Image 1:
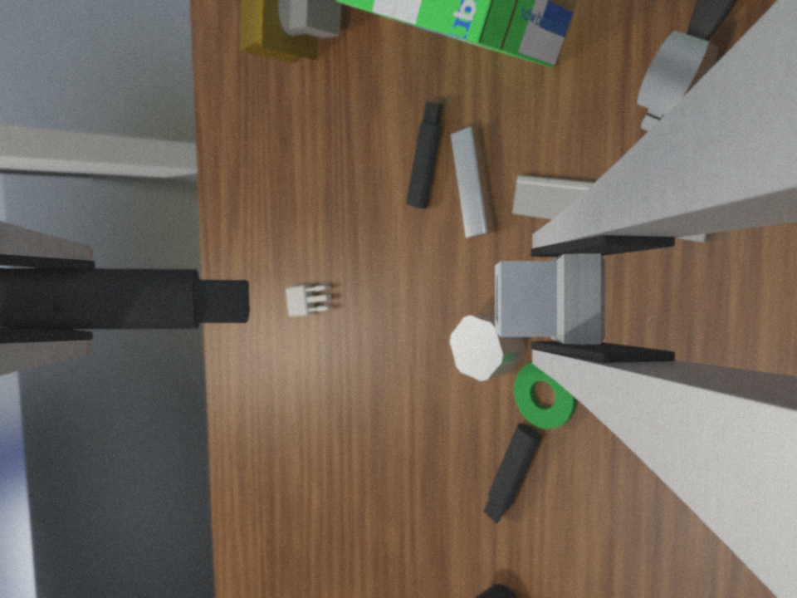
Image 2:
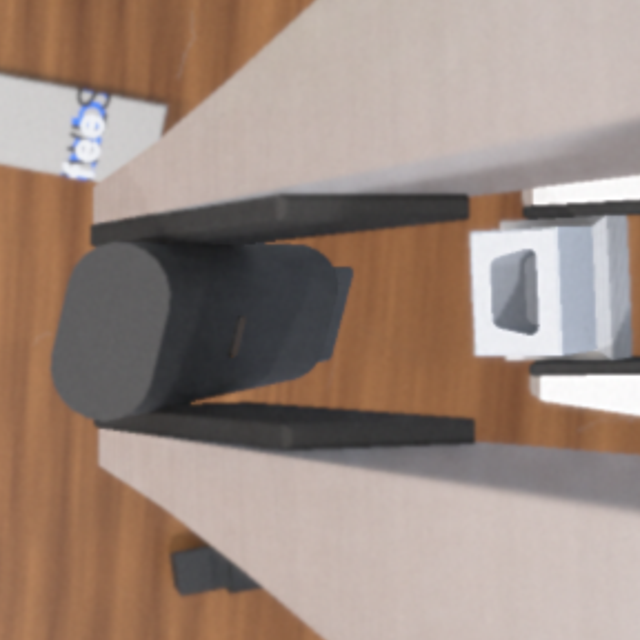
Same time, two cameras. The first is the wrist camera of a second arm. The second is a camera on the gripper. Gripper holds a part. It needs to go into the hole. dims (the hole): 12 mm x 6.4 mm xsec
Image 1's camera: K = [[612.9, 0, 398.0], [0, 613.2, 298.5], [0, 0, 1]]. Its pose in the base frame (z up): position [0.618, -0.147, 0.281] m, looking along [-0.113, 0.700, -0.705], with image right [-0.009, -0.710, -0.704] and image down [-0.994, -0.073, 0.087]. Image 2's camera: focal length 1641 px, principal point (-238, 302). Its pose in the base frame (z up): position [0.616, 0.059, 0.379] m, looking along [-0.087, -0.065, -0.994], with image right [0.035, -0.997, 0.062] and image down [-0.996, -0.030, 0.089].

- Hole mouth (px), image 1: (497, 298)
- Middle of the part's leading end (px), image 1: (248, 299)
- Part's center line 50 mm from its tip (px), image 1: (30, 298)
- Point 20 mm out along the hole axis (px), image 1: (414, 298)
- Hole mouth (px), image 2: (514, 292)
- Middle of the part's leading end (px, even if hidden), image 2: (321, 309)
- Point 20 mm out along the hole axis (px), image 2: (452, 297)
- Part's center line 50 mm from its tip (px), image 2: (157, 326)
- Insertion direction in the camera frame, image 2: [0.72, -0.04, 0.69]
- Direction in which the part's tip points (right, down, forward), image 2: [0.56, -0.03, 0.83]
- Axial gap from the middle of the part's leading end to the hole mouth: 61 mm
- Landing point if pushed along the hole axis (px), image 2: (535, 292)
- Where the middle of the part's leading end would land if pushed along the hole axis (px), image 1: (498, 299)
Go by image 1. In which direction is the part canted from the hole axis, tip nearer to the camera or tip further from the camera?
Further
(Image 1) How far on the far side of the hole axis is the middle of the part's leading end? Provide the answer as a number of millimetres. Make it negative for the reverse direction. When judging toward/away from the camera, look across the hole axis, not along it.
-3
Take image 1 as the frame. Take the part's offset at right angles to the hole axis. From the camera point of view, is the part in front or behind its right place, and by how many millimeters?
In front, 3 mm
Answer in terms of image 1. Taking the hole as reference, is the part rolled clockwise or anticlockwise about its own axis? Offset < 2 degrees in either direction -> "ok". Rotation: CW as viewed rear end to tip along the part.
Clockwise
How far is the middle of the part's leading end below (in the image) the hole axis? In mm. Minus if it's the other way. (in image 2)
0
